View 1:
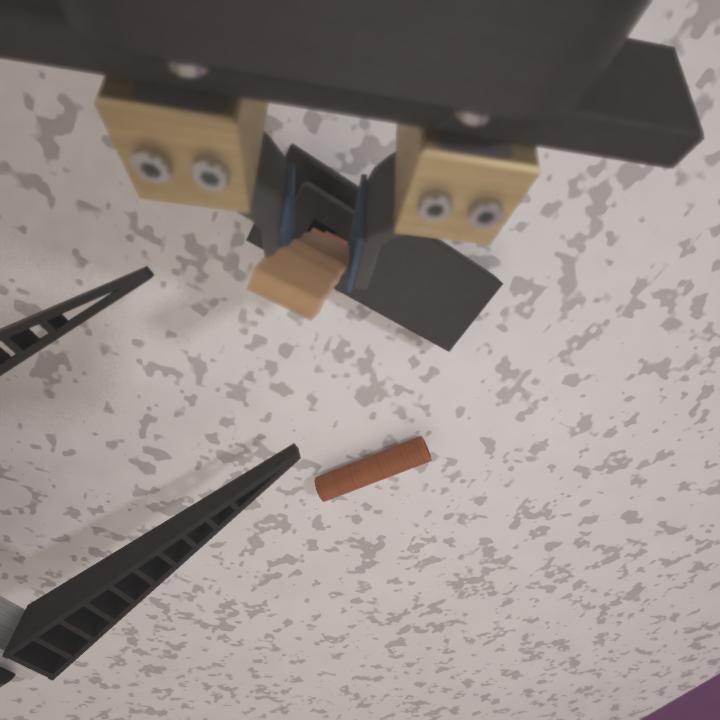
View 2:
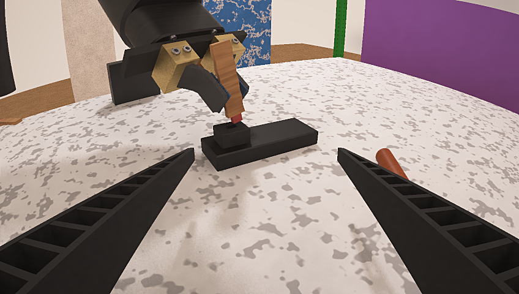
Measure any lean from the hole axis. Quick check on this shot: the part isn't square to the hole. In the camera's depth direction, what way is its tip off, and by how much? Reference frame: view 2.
Away from the camera, 4.9°

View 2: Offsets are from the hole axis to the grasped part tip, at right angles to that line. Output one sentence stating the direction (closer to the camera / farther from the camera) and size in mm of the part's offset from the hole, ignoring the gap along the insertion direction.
The part is 1.7 mm farther from the camera.

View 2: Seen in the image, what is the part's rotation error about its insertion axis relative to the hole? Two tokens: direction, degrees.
anticlockwise 5.8

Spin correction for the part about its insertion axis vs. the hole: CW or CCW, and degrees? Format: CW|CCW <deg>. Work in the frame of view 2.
CW 5.8

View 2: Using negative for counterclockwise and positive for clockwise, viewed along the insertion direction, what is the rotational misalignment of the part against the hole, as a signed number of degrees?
-5.8°

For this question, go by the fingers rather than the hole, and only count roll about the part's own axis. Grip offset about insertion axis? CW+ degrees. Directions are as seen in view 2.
+17.9°

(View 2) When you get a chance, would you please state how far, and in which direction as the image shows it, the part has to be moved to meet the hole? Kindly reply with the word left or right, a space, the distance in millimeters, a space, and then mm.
left 3.7 mm

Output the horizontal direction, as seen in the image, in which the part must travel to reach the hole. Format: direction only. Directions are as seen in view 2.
left

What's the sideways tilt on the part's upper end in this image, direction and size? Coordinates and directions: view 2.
Left, 9.9°

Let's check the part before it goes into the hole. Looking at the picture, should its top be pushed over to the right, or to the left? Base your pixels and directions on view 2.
Right
